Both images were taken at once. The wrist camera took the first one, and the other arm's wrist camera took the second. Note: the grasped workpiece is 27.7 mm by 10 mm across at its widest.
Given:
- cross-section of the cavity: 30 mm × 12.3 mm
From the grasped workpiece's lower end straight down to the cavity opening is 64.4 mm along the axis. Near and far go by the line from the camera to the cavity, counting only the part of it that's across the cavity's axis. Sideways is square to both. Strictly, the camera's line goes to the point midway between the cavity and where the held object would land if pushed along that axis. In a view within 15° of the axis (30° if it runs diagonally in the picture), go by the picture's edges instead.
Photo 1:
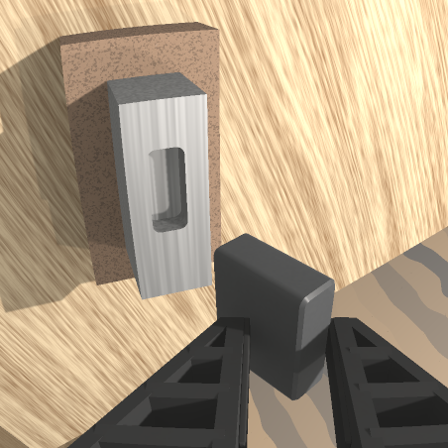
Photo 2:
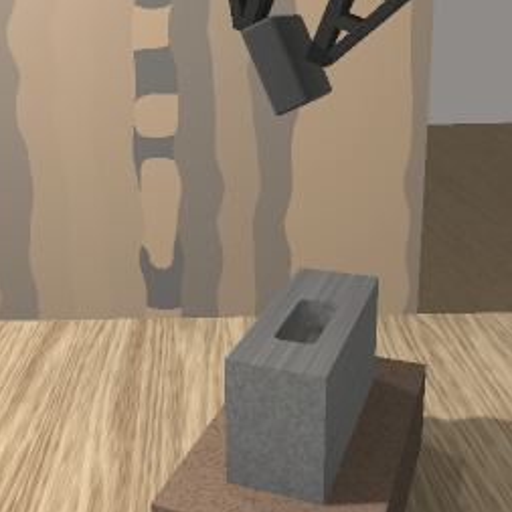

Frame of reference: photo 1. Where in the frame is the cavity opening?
(168, 191)

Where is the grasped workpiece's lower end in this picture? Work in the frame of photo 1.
(231, 292)

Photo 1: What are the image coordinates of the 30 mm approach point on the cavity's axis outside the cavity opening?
(191, 234)

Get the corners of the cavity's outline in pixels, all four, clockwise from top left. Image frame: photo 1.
(146, 151), (184, 145), (188, 227), (153, 233)

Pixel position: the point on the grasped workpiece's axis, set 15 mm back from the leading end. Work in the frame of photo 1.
(282, 325)

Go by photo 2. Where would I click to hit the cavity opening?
(307, 320)

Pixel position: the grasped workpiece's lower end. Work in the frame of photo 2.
(306, 103)

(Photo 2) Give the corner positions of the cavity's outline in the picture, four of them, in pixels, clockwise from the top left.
(301, 298), (339, 303), (314, 345), (271, 338)

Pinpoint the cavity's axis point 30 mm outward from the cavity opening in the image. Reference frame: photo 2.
(308, 222)

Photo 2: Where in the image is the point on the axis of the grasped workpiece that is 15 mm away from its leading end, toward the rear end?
(284, 51)

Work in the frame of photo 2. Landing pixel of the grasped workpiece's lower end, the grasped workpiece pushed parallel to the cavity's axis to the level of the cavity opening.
(303, 326)

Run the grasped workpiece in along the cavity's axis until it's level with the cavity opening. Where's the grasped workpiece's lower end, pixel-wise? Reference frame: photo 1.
(166, 178)

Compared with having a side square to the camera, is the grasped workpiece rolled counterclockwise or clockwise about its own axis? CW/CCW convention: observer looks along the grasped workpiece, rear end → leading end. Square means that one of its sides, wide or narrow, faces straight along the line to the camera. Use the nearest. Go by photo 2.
clockwise

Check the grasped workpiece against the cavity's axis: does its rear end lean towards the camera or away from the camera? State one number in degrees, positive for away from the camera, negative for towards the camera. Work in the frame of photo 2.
+7

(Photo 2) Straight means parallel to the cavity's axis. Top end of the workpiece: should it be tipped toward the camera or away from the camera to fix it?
toward

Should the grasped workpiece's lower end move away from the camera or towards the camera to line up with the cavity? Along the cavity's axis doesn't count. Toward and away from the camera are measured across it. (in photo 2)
away

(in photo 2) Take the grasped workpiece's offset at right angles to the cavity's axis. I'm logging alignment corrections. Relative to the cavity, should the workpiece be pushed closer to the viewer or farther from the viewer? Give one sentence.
It should be pushed farther from the viewer.

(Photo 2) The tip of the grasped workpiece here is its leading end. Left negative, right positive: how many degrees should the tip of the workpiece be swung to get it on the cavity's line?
-23°

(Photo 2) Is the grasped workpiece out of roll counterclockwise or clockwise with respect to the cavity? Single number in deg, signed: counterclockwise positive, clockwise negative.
+1
